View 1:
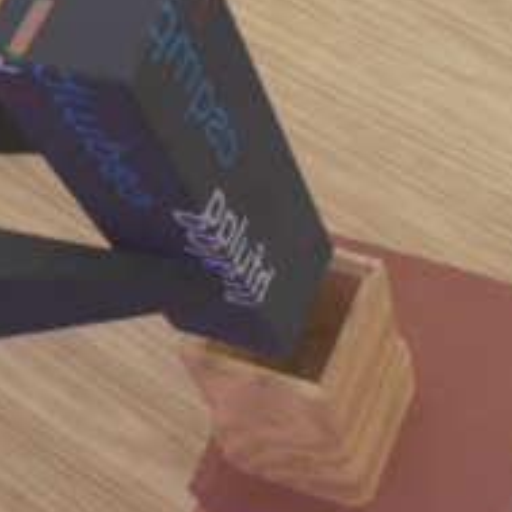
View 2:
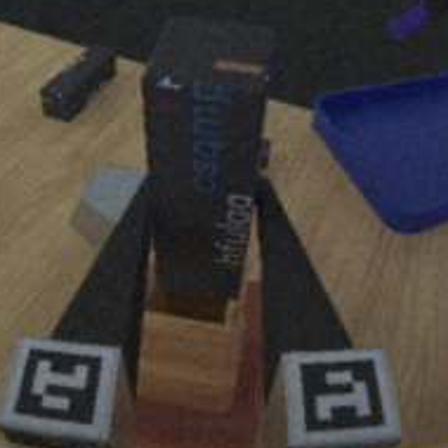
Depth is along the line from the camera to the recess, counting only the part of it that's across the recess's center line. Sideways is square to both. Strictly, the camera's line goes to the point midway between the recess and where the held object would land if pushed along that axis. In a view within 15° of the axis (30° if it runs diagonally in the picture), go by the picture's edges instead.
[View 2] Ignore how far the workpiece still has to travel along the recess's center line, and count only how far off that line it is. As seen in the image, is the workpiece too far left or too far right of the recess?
Too far right

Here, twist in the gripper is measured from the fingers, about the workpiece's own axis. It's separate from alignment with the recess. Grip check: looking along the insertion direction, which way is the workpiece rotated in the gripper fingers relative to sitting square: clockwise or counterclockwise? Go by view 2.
Clockwise

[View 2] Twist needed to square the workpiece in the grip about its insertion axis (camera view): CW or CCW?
CCW

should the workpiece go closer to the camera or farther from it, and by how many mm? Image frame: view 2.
farther from the camera, 1.8 mm

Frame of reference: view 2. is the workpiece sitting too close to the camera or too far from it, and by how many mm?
too close to the camera, 1.8 mm

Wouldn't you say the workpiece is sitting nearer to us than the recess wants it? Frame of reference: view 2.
Yes

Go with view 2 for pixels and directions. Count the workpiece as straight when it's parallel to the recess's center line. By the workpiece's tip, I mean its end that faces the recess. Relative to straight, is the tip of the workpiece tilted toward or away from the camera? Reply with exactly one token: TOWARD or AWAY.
AWAY

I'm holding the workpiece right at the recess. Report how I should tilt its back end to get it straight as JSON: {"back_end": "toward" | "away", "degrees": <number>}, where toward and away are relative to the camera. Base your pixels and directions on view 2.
{"back_end": "away", "degrees": 6}
